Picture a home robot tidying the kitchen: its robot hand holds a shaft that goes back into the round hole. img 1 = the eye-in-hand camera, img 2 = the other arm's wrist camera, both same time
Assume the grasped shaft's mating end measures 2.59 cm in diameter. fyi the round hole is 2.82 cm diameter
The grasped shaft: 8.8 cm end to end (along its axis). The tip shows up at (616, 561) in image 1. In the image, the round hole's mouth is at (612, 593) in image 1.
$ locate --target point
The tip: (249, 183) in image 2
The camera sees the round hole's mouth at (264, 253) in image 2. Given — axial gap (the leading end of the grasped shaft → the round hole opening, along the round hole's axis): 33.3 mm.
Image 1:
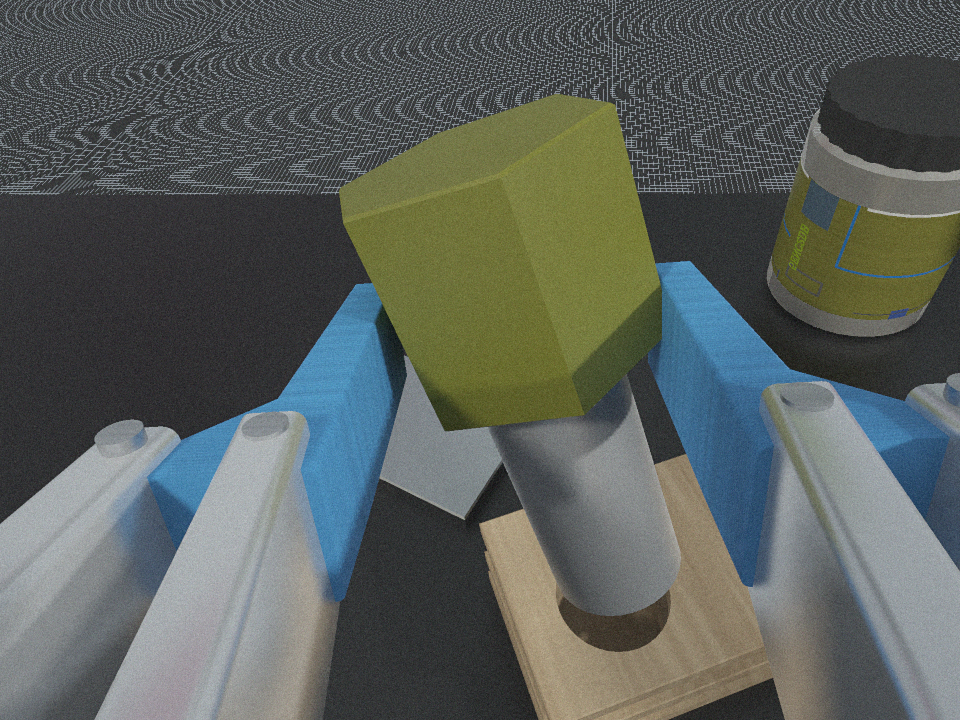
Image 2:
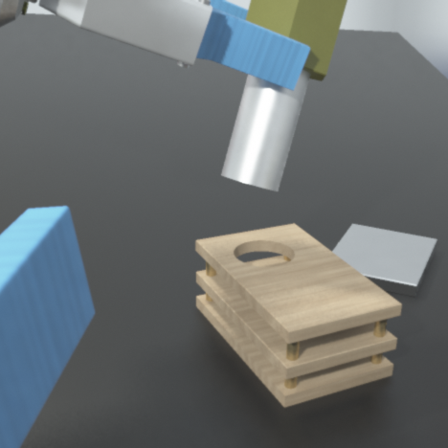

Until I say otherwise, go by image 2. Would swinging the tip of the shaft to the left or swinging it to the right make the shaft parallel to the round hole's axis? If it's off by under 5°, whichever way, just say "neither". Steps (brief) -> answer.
Tip at (249, 183)
50 mm back along its center line: (280, 70)
If it were straight, that would be at (252, 67)
The difference has a component of 27.8 px to the right
At about 2.38 px/mm, that's 27.8 / 2.38 = 11.7 mm
Its top leans asin(11.7 / 50) = 14° that way, so its tip points to the left
Answer: Right
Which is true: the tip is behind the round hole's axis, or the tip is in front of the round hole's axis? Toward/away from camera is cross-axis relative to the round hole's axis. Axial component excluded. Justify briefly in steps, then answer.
Image 2: tip at (249, 183), round hole at (264, 253)
Image 1: tip at (616, 561), round hole at (612, 593)
Let g be the gap along the axis, d the offset away from image 2's camera, and s the offset to the right in image 2
s ≈ -7.7 mm
In image 2 it looks 30.4 mm out along the axis: 0.9 g + 0.43 d + 0.01 s = 30.4
In image 1 it looks -0.1 mm across the axis (right is positive): -1.0 d - 0.09 s = -0.1
Solving: g = 33.5 mm, d = 0.8 mm
Answer: Behind
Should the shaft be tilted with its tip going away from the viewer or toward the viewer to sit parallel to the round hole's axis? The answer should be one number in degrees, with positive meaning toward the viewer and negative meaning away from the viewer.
-18
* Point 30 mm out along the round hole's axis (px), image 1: (620, 535)
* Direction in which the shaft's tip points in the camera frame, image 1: [0.35, 0.81, 0.46]
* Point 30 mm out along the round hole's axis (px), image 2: (266, 191)
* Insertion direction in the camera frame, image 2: [-0.06, 0.88, 0.47]
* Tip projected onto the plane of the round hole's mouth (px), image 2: (247, 251)
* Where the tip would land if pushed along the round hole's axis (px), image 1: (607, 623)
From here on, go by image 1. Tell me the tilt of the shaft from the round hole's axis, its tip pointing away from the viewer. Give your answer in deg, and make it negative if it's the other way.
-12
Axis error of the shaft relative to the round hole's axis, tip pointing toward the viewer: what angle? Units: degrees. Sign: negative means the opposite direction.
12
